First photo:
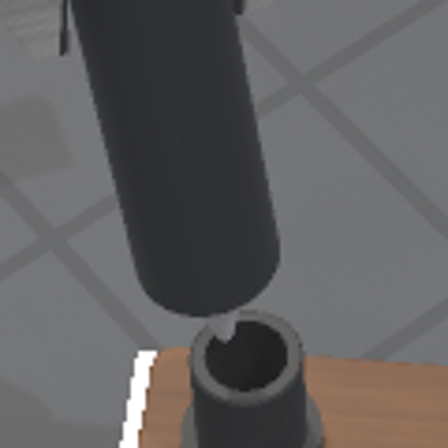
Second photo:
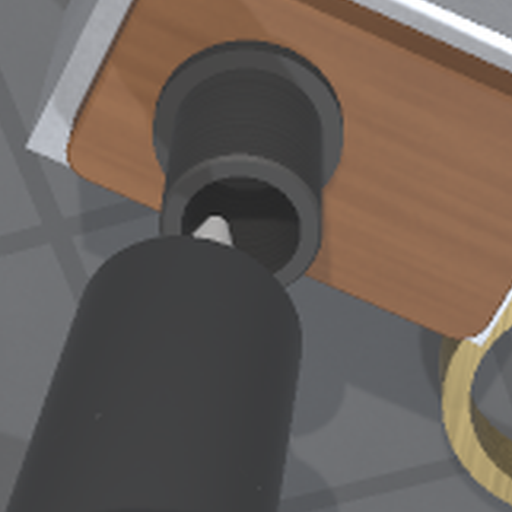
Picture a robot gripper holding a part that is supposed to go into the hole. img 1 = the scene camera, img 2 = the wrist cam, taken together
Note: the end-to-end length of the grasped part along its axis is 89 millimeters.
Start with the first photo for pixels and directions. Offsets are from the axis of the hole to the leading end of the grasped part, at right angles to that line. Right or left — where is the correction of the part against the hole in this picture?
Right
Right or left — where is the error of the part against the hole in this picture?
Left
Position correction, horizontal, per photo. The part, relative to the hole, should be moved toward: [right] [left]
Right
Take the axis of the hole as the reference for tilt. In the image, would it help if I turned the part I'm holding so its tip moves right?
No
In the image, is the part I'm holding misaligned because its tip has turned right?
Yes
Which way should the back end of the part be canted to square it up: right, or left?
It should be canted right.
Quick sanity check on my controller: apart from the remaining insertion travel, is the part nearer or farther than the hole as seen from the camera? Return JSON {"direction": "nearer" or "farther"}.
{"direction": "farther"}
